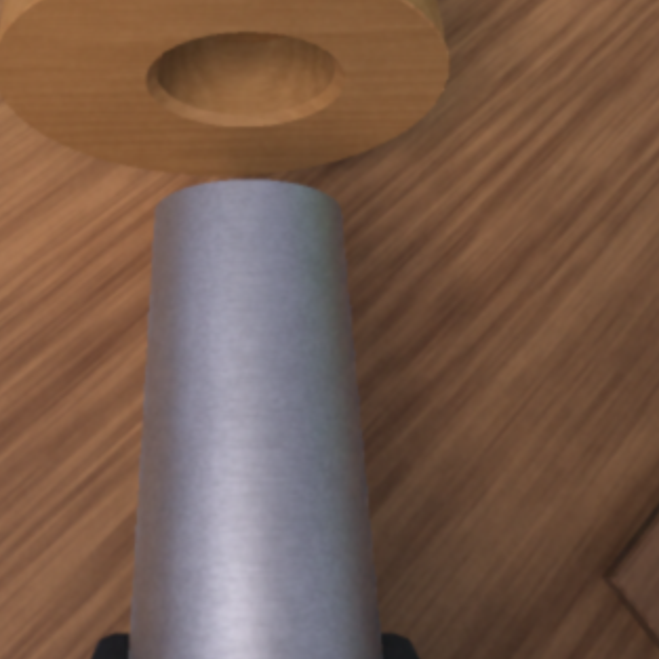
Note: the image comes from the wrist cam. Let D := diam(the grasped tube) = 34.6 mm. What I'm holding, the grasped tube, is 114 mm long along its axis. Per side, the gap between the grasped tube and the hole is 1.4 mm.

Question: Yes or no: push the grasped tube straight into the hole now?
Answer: Yes. It's lined up and straight, so push it straight in.

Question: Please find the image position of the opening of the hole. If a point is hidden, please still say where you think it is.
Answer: (245, 83)

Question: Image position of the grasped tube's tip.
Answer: (247, 214)

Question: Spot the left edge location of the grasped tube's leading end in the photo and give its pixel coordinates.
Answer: (155, 215)

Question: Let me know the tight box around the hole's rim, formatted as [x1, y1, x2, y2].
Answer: [155, 37, 335, 122]

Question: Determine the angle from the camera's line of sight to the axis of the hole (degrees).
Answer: 62

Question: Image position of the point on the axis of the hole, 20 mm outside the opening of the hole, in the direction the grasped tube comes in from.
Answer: (247, 179)

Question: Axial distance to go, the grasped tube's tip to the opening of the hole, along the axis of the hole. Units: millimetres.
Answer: 26.5 mm

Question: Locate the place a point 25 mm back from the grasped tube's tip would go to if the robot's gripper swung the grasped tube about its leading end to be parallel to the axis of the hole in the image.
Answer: (250, 368)

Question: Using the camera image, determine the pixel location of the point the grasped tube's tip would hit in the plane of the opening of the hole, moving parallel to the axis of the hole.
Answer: (245, 85)

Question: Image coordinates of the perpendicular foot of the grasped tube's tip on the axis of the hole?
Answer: (247, 213)
